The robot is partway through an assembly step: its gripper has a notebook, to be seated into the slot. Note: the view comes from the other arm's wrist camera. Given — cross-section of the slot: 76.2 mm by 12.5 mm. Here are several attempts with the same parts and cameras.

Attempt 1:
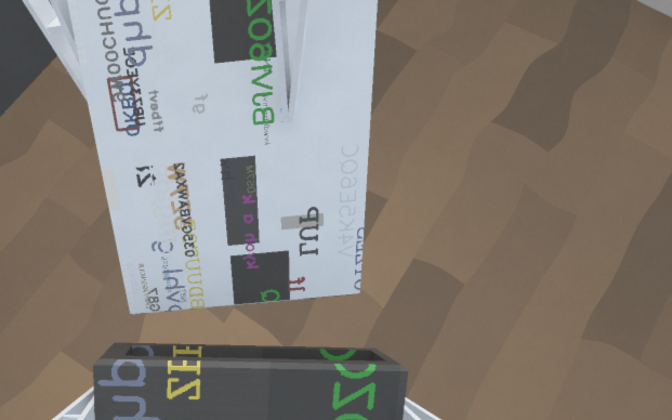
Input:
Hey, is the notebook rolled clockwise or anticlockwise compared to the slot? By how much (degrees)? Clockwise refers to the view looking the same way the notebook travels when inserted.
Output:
1 degree clockwise
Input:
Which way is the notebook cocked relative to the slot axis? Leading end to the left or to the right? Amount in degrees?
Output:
6 degrees right
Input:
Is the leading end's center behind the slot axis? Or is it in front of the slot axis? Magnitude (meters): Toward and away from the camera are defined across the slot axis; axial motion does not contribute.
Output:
0.0080 m behind
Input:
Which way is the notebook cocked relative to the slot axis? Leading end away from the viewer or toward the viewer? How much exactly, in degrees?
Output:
15 degrees away
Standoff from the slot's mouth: 0.0149 m

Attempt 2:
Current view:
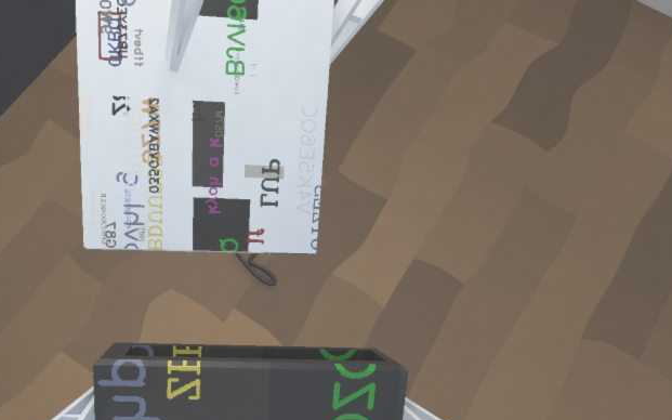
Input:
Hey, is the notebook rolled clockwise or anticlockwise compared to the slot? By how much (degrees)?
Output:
4 degrees anticlockwise
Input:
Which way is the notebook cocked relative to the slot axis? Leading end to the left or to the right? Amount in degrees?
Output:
0 degrees
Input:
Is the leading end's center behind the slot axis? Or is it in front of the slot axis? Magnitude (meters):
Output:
0.0099 m behind
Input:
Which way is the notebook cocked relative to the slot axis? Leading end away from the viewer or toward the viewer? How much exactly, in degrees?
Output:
0 degrees
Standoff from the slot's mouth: 0.0297 m

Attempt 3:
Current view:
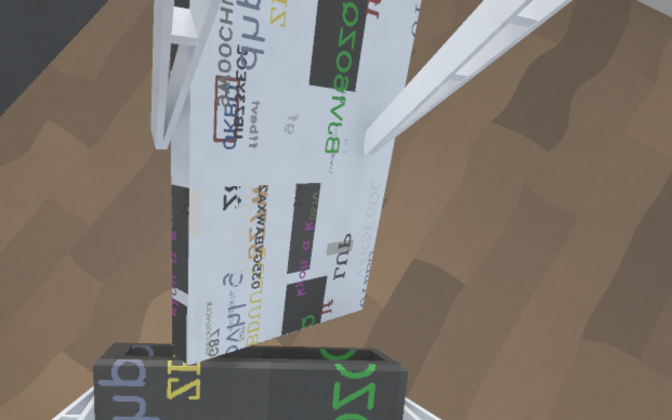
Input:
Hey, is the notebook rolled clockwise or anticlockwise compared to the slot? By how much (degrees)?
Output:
36 degrees anticlockwise
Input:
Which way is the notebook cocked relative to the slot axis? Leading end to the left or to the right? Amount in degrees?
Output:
2 degrees left
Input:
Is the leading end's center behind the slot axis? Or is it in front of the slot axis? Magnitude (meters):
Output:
0.0016 m behind
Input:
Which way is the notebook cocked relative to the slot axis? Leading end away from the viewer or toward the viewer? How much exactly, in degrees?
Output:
13 degrees away
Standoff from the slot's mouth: 0.0072 m

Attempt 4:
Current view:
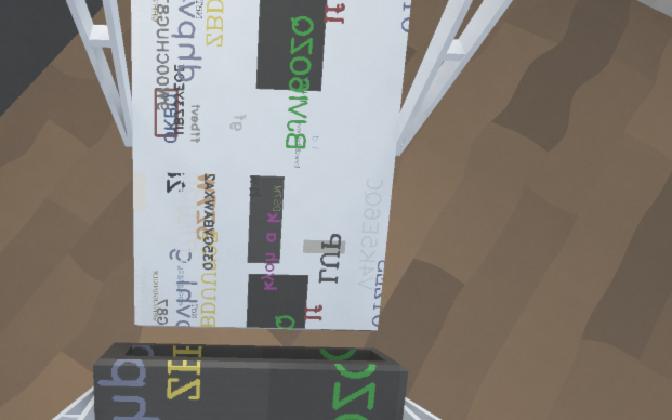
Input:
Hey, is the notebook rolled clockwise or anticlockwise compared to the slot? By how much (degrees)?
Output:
0 degrees
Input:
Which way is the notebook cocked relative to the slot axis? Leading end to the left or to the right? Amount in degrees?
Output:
0 degrees
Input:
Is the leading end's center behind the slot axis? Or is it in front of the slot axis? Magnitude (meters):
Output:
0.0000 m
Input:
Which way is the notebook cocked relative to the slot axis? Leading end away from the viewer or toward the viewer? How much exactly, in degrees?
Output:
0 degrees
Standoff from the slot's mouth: 0.0082 m

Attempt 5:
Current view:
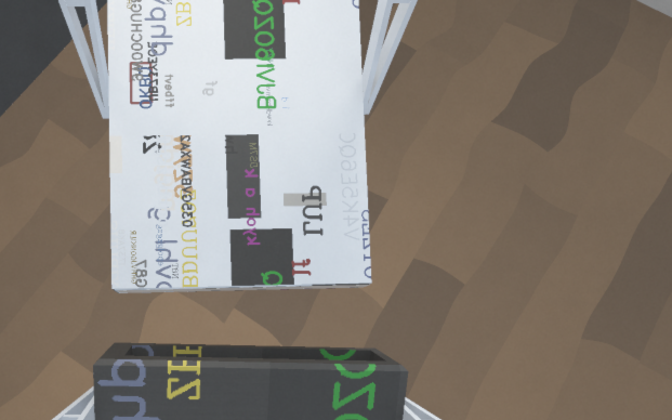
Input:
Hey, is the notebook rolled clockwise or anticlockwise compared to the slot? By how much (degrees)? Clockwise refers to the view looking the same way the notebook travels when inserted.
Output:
1 degree anticlockwise
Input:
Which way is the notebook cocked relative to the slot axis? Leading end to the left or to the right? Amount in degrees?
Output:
4 degrees right
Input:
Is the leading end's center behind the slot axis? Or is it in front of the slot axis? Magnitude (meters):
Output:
0.0062 m in front
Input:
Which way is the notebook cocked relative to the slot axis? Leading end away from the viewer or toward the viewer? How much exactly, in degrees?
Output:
14 degrees toward
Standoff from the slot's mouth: 0.0200 m

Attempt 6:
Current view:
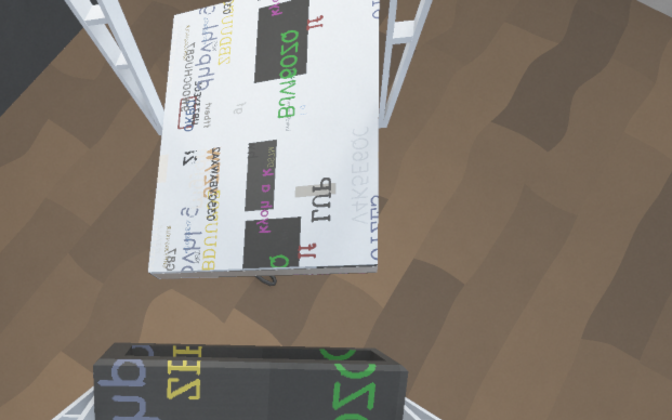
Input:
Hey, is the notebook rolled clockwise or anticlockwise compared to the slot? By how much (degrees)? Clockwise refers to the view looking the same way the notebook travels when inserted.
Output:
21 degrees clockwise
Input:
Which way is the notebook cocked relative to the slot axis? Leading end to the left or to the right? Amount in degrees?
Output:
1 degree left
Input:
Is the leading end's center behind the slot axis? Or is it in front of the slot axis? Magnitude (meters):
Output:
0.0074 m behind
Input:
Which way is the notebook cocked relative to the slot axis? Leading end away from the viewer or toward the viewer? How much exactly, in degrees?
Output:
21 degrees toward
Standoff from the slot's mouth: 0.0236 m

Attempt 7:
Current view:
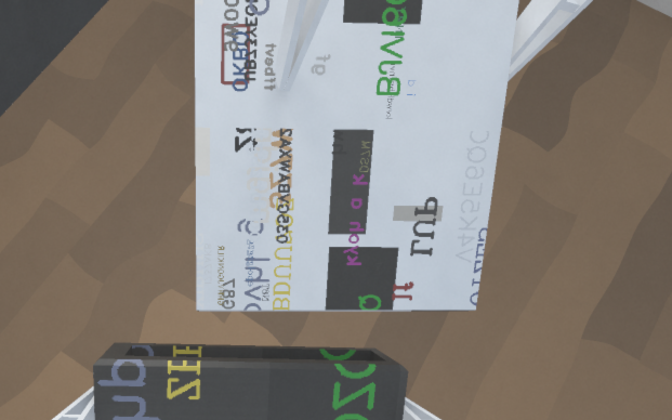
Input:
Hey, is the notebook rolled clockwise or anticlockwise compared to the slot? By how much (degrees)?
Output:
1 degree anticlockwise
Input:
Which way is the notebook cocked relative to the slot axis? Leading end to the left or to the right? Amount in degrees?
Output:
1 degree right
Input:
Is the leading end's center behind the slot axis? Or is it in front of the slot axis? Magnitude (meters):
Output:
0.0120 m in front
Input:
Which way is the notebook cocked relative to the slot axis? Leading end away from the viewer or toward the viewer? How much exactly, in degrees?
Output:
2 degrees away
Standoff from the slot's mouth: 0.0165 m

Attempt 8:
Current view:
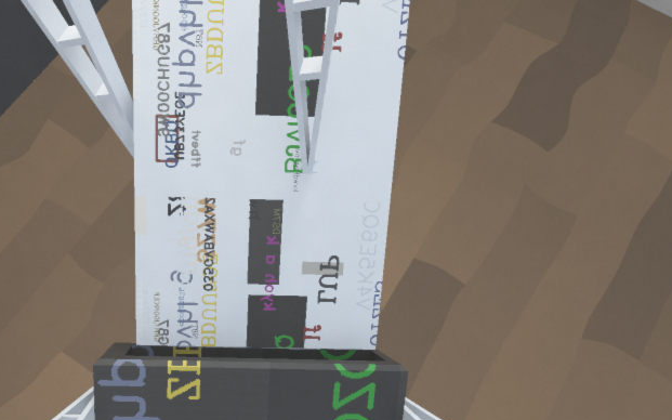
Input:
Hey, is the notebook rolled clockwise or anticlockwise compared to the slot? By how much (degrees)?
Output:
0 degrees
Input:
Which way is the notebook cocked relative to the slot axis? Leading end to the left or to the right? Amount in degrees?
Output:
0 degrees
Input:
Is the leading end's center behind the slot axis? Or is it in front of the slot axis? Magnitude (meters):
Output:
0.0009 m behind
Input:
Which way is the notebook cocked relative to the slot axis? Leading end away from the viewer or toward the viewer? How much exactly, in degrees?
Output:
0 degrees
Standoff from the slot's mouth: 0.0021 m
